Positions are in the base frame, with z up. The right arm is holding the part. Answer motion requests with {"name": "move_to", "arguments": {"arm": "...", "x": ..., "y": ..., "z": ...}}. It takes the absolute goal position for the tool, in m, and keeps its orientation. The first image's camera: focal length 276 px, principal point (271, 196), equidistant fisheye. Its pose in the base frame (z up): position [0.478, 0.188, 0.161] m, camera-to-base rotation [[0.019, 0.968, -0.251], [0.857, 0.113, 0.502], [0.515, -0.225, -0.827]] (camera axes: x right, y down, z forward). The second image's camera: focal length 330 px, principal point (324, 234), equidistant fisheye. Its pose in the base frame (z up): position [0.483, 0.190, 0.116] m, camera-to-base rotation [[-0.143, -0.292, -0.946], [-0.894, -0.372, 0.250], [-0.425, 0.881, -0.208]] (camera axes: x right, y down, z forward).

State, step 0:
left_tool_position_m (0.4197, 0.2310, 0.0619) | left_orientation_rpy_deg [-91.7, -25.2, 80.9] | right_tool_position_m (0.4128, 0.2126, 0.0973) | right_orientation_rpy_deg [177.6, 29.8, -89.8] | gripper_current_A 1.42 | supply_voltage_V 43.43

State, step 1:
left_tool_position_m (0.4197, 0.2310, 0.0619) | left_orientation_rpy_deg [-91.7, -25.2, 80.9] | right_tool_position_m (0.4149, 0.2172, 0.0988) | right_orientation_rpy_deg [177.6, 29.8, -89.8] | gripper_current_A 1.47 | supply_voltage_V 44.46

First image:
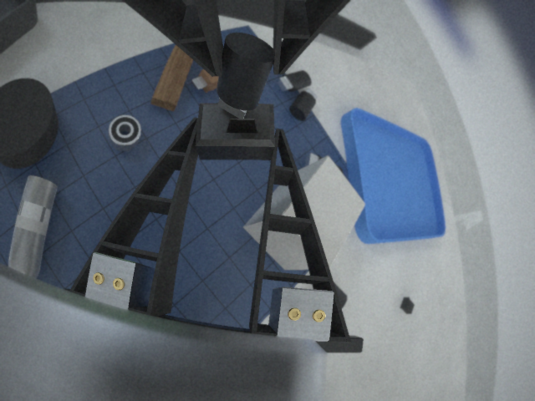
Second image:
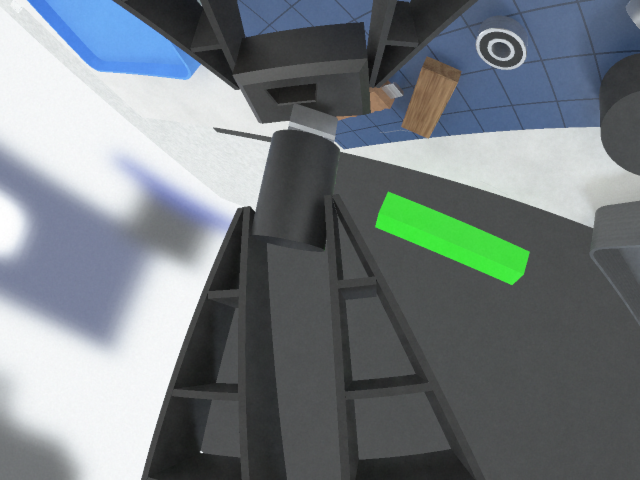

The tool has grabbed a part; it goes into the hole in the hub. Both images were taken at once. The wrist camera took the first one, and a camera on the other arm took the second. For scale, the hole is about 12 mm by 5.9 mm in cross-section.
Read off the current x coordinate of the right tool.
0.4149
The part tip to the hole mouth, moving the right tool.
{"name": "move_to", "arguments": {"arm": "right", "x": 0.4220, "y": 0.2207, "z": 0.0992}}
